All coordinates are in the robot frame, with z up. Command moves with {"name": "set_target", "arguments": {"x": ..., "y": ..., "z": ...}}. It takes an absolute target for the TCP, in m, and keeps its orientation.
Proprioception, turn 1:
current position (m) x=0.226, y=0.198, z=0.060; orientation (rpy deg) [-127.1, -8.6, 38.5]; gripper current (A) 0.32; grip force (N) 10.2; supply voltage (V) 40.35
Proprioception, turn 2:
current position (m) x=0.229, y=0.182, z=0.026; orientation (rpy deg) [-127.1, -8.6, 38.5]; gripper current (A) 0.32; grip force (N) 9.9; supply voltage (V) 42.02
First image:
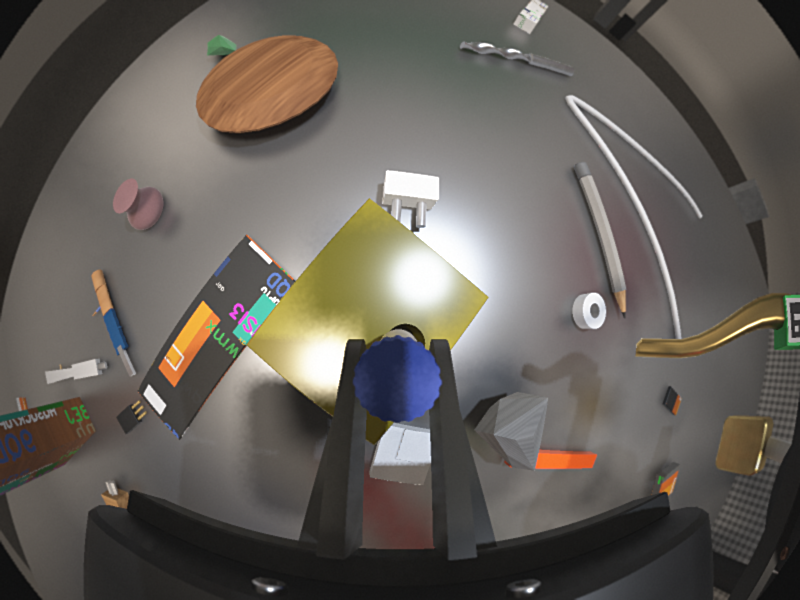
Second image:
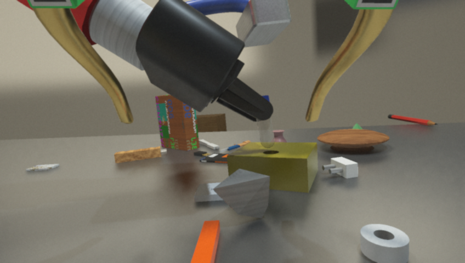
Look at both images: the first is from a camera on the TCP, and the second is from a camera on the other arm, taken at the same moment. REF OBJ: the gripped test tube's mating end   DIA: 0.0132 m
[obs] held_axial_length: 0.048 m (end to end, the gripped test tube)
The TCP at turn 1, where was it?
x=0.226, y=0.198, z=0.060
